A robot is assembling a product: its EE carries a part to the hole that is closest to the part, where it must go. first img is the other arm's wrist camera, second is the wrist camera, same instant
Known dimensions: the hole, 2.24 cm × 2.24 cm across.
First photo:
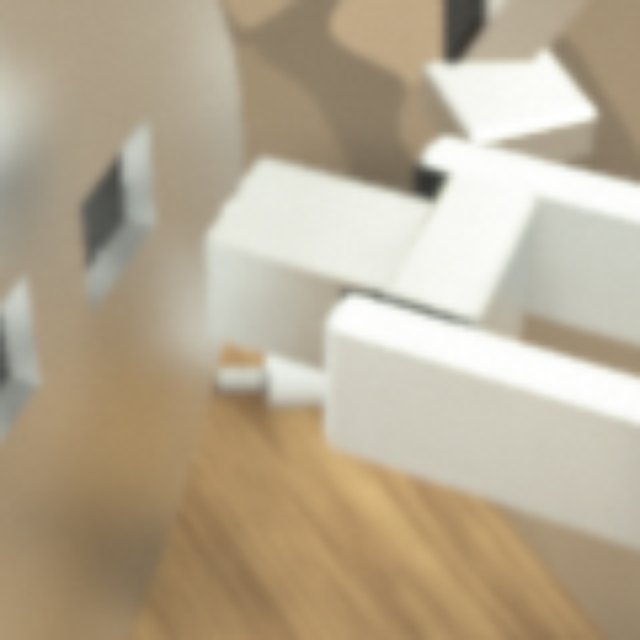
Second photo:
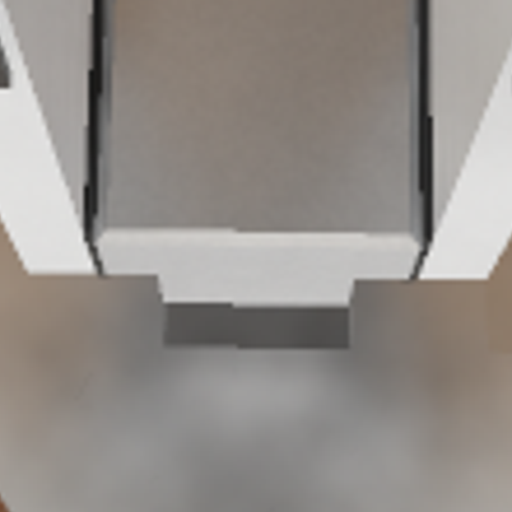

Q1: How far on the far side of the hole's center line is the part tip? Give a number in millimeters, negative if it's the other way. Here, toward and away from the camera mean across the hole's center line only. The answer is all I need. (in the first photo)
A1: +0.2
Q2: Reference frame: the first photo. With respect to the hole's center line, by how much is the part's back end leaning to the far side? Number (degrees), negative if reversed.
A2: 0
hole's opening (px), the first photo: (119, 216)
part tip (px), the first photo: (233, 246)
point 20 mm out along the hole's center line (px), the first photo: (237, 250)
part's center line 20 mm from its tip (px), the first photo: (358, 283)
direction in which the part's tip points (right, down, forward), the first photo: [-0.89, -0.25, 0.39]
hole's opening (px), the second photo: (258, 256)
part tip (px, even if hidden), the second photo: (257, 216)
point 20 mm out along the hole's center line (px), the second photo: (260, 213)
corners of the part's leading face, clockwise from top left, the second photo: (172, 133), (343, 135), (343, 302), (168, 299)
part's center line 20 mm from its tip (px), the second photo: (258, 162)
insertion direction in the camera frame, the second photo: [0.03, 0.17, 0.98]
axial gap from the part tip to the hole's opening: 19.2 mm
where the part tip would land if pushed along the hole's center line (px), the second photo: (255, 258)
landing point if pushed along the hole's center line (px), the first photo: (120, 214)
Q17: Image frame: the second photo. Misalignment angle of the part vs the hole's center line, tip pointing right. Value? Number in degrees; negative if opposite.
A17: 0
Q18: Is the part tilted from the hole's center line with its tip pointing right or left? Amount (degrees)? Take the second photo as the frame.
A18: 0°
